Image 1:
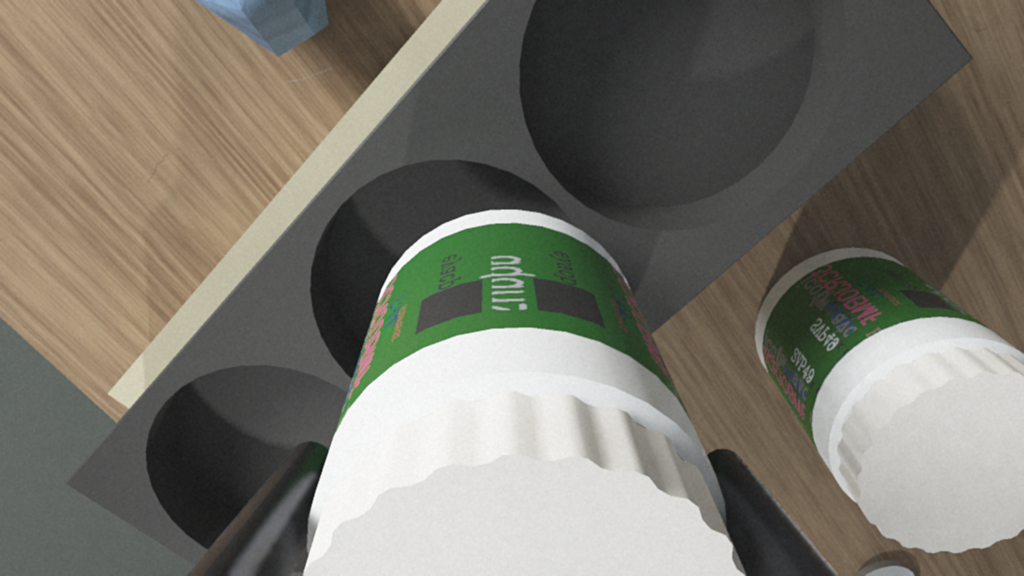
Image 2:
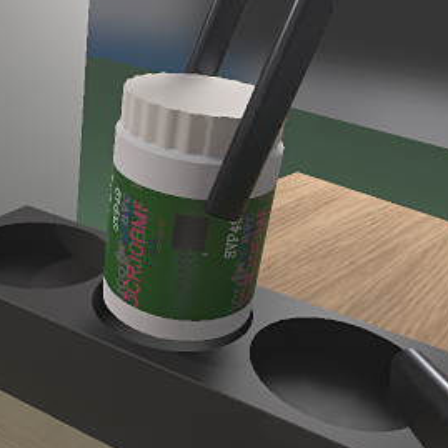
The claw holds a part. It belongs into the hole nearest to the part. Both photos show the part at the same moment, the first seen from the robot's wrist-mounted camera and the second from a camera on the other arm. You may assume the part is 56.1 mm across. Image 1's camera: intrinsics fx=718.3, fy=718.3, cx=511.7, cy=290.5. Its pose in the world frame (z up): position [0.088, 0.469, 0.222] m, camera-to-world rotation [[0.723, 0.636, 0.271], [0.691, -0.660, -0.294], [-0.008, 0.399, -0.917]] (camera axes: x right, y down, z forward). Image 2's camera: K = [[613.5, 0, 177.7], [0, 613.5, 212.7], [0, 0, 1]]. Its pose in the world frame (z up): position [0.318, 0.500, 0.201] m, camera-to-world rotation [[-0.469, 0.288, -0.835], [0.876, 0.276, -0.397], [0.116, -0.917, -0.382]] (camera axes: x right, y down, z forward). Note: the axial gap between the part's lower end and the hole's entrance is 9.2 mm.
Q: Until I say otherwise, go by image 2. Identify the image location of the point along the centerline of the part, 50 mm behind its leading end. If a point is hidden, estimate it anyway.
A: (194, 177)
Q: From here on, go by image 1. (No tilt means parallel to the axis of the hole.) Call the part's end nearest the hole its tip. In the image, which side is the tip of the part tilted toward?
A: Left
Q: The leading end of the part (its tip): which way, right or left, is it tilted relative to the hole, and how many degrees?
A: Left, 2°
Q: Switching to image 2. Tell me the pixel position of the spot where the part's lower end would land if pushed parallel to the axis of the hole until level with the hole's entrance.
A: (173, 320)
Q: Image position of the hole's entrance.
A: (173, 303)
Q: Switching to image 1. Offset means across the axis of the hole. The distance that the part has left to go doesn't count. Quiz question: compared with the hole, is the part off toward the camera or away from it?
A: Away from it
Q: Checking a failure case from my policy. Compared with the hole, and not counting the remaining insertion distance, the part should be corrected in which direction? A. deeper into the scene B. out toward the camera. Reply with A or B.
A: B
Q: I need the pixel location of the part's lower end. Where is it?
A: (506, 330)
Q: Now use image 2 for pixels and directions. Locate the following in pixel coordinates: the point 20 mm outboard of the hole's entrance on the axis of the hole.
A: (178, 259)
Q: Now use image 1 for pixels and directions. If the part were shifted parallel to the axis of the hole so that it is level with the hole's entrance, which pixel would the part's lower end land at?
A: (506, 312)
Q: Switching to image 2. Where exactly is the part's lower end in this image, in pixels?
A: (176, 299)
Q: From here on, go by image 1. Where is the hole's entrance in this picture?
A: (453, 300)
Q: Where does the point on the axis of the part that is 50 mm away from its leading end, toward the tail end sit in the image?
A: (514, 478)
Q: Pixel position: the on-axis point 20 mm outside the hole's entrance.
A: (445, 341)
